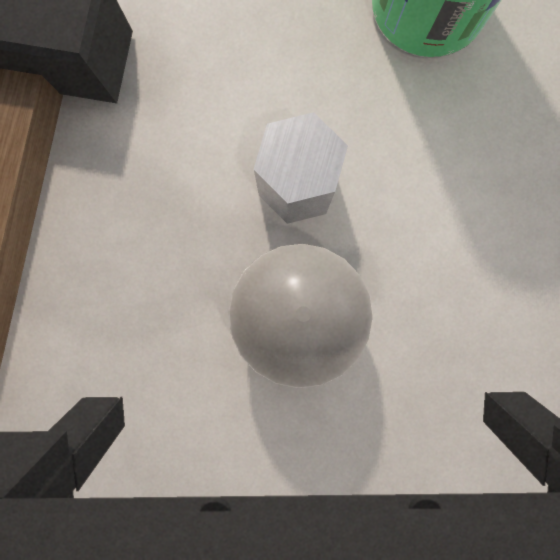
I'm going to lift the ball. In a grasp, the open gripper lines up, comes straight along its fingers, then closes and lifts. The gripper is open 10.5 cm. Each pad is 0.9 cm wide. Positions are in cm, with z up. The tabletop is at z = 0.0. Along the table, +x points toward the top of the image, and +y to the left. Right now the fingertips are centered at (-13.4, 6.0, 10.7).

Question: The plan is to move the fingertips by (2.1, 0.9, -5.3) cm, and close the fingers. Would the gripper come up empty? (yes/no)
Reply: yes

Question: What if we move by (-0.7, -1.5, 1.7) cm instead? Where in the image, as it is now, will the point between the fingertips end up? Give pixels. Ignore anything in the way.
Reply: (367, 453)

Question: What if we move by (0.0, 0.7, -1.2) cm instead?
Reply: (278, 403)

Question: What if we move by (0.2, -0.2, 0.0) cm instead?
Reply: (309, 403)
